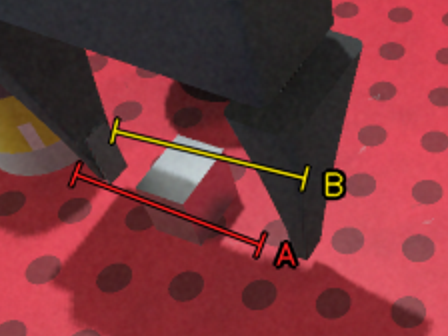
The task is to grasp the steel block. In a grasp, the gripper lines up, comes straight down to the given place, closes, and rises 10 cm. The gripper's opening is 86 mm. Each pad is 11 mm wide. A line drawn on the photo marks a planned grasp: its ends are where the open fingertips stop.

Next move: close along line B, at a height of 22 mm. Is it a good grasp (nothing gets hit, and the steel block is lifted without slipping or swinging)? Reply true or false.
true
